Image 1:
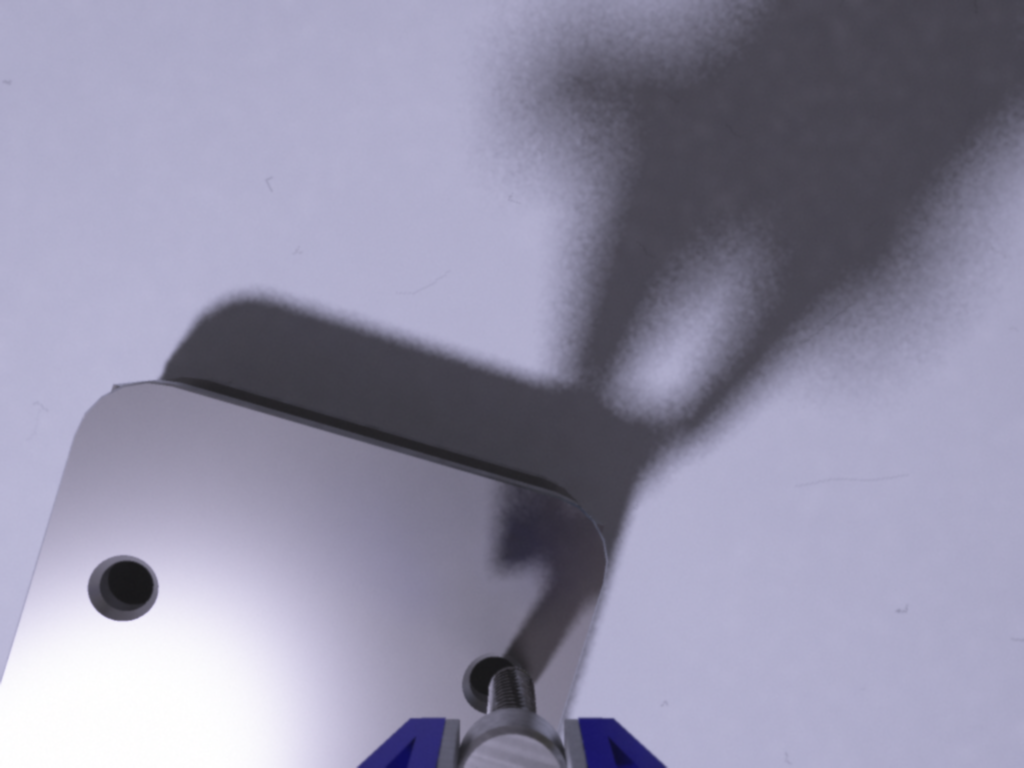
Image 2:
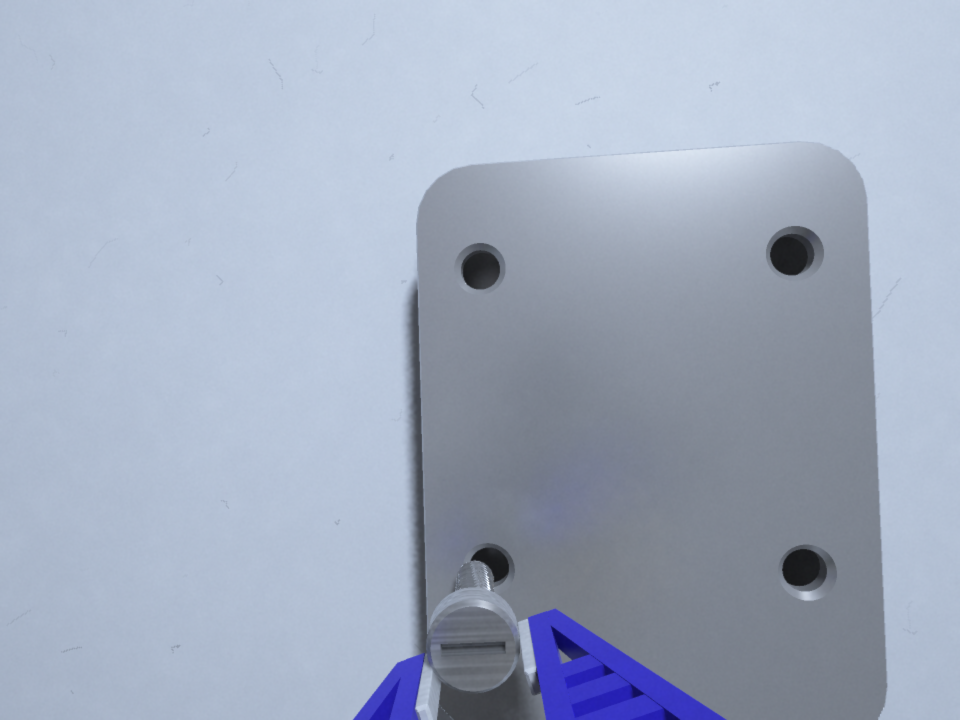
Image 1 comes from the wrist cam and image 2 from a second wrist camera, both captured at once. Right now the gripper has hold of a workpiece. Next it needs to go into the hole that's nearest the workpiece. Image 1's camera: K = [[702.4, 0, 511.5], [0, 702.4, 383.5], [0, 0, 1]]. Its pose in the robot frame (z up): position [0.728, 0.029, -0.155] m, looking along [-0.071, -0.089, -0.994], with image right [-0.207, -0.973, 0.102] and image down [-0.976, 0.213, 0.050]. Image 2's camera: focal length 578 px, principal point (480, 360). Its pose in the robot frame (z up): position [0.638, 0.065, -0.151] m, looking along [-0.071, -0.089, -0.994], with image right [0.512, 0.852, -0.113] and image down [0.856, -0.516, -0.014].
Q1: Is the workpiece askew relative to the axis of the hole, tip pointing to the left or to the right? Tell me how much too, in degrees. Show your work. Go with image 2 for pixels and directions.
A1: Tip at (474, 578)
20 mm back along its center line: (473, 621)
If it were straight, that would be at (461, 619)
The difference has a component of 12.8 px to the right
At about 5.7 px/mm, that's 12.8 / 5.7 = 2.2 mm
Its rear end leans asin(2.2 / 20) = 6° that way, so its tip points to the left
So: 6 deg left
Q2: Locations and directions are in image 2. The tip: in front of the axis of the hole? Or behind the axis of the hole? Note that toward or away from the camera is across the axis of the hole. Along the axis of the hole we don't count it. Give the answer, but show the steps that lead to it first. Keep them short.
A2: Image 2: tip at (474, 578), hole at (488, 569)
Image 1: tip at (511, 687), hole at (494, 683)
Let g be the gap along the axis, d the offset away from image 2's camera, and s the offset to the right in image 2
s ≈ -2.2 mm
In image 2 it looks 2.6 mm out along the axis: 0.34 g + 0.94 d + 0.02 s = 2.6
In image 1 it looks 1.3 mm out along the axis: 0.44 g - 0.63 d - 0.64 s = 1.3
Solving: g = 2.5 mm, d = 1.9 mm
So: behind
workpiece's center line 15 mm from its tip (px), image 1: (511, 730)
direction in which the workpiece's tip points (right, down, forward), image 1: [0.00, 0.00, 1.00]
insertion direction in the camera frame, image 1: [-0.10, -0.05, 0.99]
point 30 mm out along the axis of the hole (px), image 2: (470, 632)
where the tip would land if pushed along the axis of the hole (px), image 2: (476, 574)
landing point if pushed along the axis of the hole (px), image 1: (510, 681)
